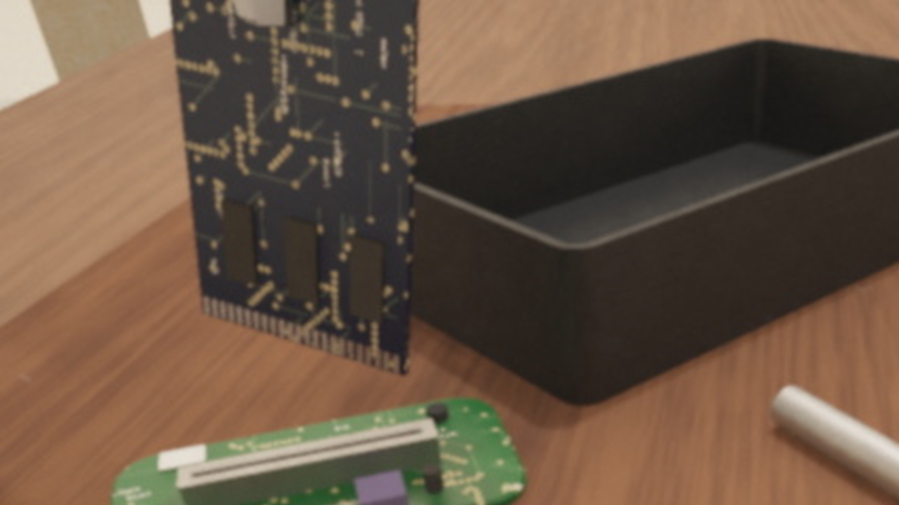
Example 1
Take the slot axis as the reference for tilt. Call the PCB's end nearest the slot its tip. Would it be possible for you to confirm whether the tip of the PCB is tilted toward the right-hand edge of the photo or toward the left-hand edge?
It is tilted toward the left-hand edge.
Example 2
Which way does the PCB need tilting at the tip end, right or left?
Right
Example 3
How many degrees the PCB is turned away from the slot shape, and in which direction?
39° clockwise
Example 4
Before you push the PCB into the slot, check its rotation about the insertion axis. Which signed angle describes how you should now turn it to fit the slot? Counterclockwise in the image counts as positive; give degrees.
+39°
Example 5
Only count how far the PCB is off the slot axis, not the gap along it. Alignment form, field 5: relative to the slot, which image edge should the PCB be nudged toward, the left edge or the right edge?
Left edge
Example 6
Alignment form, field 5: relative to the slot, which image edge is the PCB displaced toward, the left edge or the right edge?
Right edge
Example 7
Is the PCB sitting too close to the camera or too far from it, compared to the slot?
Too far
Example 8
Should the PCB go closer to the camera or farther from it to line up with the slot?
Closer
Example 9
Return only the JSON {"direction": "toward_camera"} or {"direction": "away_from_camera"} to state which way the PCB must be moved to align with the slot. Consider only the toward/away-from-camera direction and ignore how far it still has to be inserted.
{"direction": "toward_camera"}
